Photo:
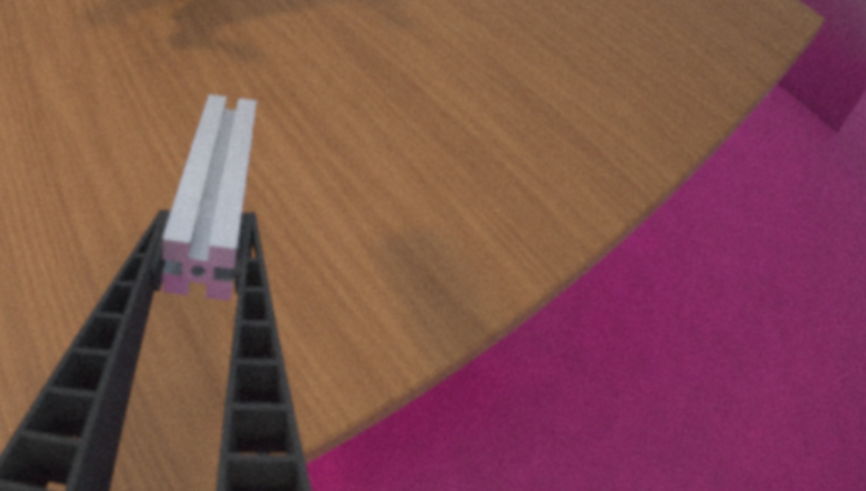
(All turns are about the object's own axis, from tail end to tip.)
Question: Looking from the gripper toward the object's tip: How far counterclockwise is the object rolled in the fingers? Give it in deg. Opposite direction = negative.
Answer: -7
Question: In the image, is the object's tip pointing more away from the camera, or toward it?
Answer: away
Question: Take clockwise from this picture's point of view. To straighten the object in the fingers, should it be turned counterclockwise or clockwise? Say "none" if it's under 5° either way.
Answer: counterclockwise
